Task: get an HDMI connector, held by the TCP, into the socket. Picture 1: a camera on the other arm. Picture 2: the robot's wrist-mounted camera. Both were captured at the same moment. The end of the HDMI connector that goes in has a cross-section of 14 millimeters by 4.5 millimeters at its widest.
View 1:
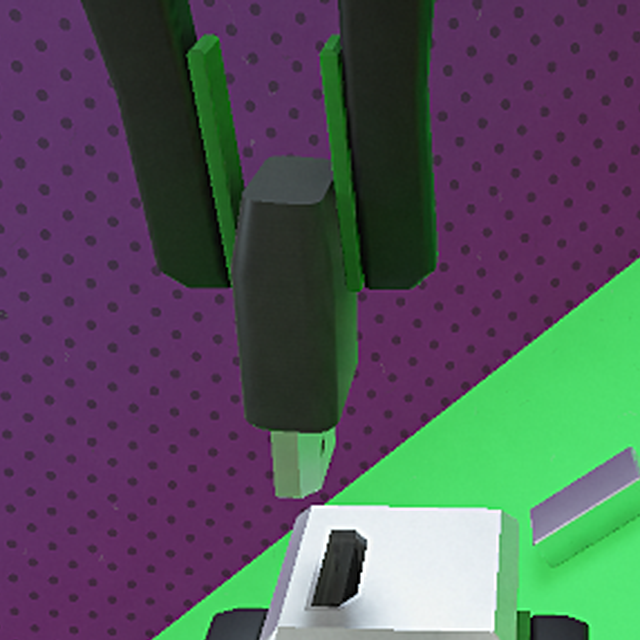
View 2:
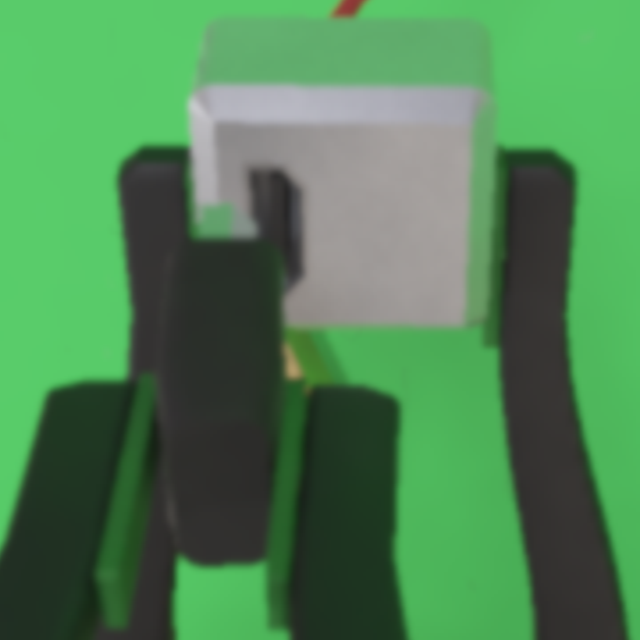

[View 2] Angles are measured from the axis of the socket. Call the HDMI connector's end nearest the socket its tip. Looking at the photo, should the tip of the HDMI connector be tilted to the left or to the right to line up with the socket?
To the right.
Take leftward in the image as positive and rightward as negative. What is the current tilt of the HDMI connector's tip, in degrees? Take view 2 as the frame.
3°
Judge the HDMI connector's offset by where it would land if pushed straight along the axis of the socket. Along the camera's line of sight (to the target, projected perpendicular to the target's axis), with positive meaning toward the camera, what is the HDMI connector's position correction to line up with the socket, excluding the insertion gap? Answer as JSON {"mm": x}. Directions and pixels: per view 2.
{"mm": -3.1}
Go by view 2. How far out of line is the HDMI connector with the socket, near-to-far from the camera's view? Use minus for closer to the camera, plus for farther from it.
-3.1 mm
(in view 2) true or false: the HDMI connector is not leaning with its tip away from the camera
false
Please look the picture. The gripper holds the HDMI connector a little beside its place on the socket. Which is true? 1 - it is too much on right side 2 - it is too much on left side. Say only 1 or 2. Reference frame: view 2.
2
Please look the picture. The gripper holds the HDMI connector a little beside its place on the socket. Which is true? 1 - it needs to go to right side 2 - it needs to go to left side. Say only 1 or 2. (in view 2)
1
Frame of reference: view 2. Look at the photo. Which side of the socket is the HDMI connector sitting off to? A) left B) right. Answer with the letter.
A
